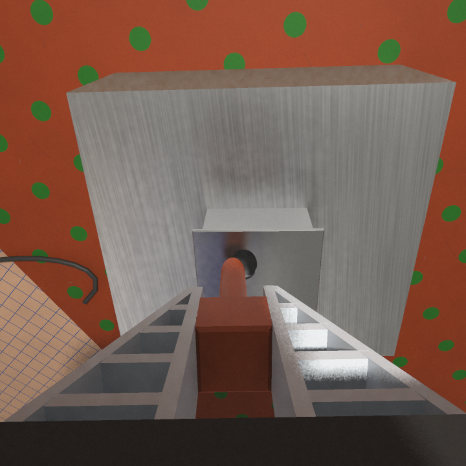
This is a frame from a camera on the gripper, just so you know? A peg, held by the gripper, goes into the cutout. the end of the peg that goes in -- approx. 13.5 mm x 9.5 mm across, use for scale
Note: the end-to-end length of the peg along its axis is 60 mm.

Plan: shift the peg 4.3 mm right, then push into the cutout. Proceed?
Not yet. Tilt the peg's rear end 2 deg left and 13 deg away from the camera, pivoting on its tip. Then make that move, and slide it straight in.
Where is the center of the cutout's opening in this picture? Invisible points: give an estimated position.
(244, 264)
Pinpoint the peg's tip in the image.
(232, 273)
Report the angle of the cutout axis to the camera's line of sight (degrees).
33 deg
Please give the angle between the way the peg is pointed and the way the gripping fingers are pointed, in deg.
0 deg
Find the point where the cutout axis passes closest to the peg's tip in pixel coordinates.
(243, 274)
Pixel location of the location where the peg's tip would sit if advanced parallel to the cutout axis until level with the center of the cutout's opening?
(233, 263)
